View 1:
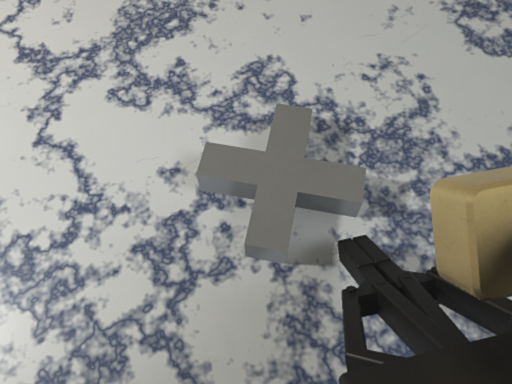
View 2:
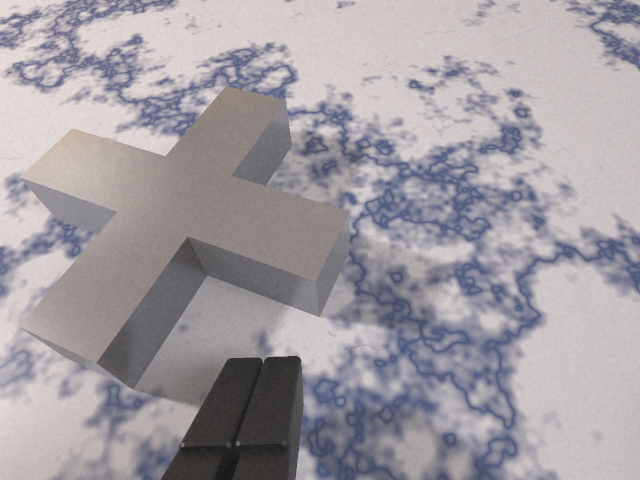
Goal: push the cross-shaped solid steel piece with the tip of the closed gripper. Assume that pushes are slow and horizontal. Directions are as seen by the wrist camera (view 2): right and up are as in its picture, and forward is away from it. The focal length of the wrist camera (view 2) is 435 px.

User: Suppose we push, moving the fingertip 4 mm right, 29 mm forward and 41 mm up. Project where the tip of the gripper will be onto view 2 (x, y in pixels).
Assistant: (289, 222)

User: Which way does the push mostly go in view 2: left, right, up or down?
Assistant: up

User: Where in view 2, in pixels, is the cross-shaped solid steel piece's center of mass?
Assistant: (186, 215)

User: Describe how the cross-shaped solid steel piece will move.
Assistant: It slides, and turns counterclockwise by about 25° (seen from above).
